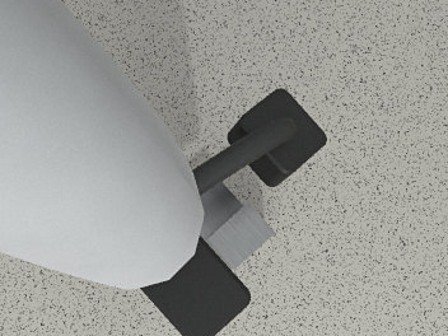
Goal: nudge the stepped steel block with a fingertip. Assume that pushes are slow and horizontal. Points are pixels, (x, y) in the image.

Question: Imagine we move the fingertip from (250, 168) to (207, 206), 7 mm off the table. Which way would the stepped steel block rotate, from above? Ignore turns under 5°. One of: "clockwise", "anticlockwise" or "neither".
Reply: anticlockwise
